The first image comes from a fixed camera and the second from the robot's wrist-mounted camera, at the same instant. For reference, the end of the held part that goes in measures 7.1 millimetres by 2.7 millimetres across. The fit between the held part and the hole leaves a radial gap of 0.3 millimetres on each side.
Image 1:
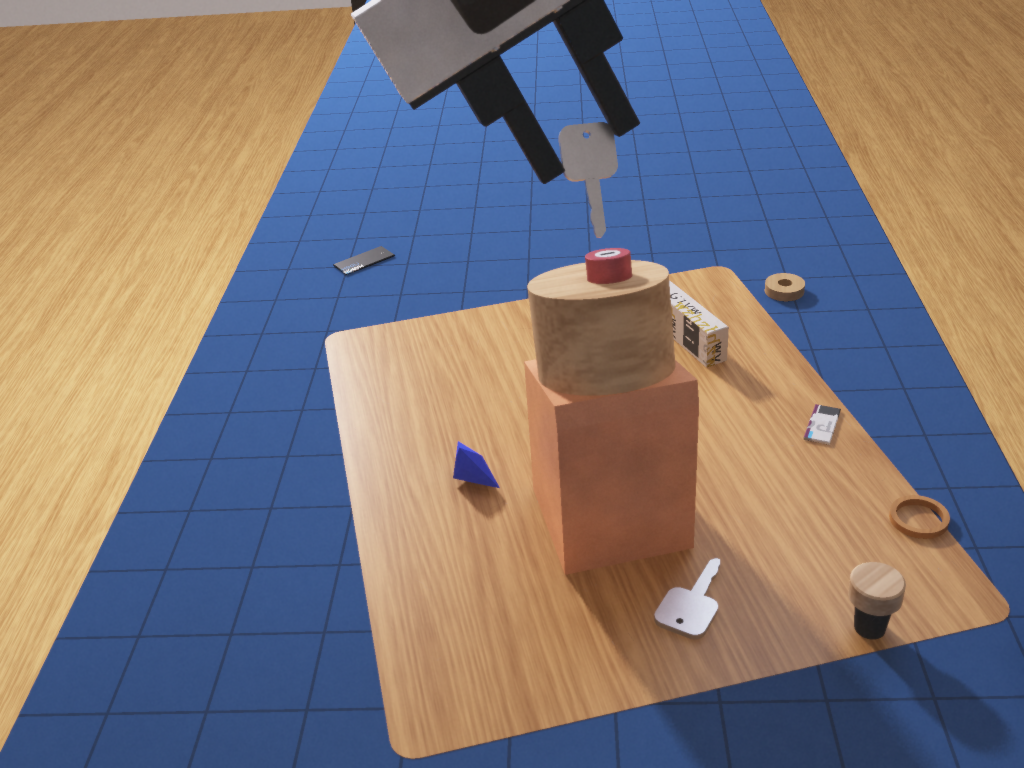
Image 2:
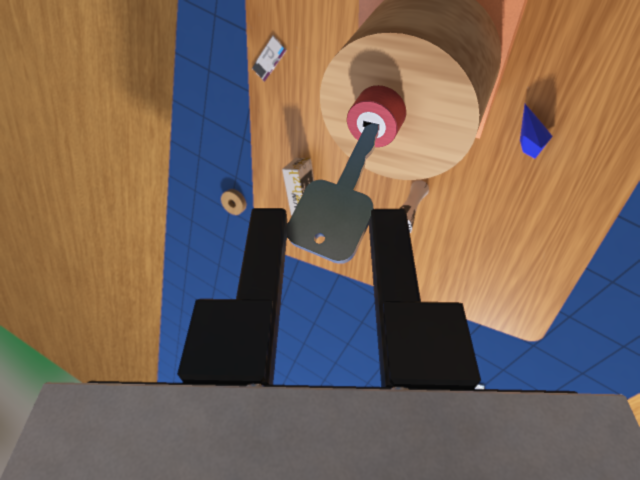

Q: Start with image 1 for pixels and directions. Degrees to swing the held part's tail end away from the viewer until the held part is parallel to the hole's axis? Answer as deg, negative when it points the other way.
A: -21.1

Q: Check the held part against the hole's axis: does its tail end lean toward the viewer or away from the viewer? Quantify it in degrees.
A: 21.1° away

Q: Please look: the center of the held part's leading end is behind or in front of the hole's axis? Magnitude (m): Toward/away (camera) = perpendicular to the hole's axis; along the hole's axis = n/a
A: 0.0099 m in front

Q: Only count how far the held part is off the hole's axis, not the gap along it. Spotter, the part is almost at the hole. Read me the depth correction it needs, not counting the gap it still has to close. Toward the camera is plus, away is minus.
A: -9.9 mm

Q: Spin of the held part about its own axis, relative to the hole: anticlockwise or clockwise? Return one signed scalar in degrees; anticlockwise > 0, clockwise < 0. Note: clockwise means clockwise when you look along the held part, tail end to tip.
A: -1.4
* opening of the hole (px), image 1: [607, 253]
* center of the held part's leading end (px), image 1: [599, 237]
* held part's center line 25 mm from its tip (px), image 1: [592, 188]
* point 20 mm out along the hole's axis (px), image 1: [604, 215]
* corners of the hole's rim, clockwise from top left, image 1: [599, 254], [613, 251], [615, 253], [601, 255]
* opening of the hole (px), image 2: [371, 125]
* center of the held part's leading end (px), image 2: [375, 125]
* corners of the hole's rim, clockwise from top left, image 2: [362, 120], [379, 124], [379, 130], [362, 126]
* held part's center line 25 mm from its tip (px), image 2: [350, 178]
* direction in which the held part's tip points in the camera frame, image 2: [0.43, -0.88, 0.22]
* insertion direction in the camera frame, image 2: [0.43, -0.72, 0.55]
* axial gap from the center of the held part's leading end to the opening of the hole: 0.0111 m
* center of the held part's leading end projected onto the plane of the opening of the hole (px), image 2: [385, 110]
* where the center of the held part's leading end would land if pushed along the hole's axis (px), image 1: [601, 259]
